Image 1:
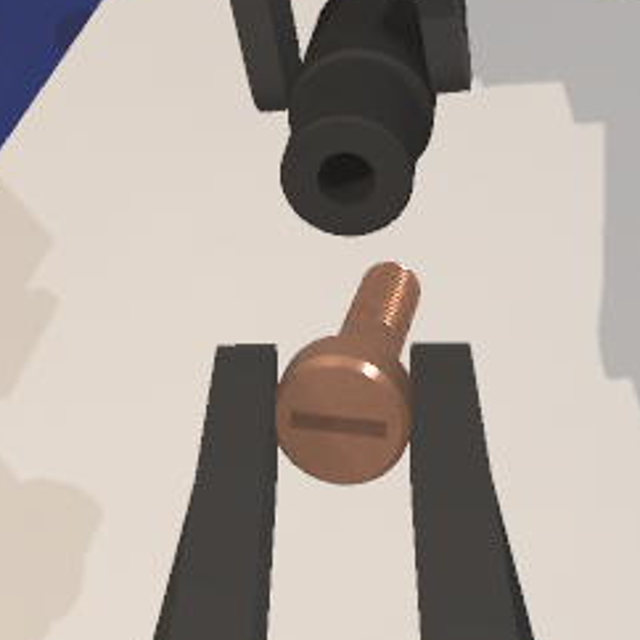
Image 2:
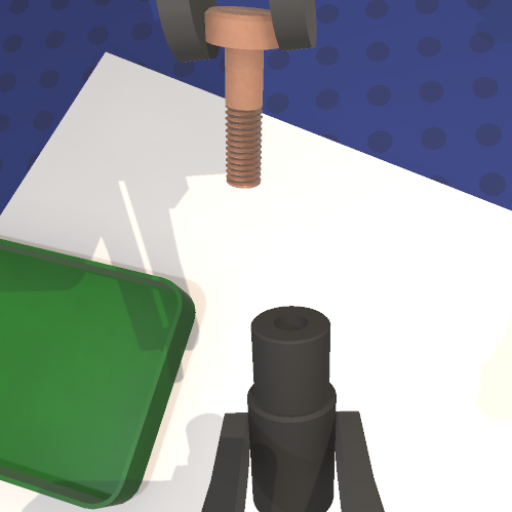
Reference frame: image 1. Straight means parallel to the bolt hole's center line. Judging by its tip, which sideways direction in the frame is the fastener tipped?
Right

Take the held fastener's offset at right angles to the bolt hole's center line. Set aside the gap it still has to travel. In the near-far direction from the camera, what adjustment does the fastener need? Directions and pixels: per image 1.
Move it farther from the camera.

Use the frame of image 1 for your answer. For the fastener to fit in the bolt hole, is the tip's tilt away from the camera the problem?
Yes

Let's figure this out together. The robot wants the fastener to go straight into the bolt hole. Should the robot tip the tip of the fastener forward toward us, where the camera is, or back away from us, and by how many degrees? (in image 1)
Forward toward us, 6 degrees.

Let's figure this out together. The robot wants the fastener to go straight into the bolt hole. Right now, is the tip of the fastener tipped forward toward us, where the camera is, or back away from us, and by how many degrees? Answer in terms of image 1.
Back away from us, 6 degrees.

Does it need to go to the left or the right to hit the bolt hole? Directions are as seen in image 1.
left

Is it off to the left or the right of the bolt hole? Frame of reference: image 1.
right

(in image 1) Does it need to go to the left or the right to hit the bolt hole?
left
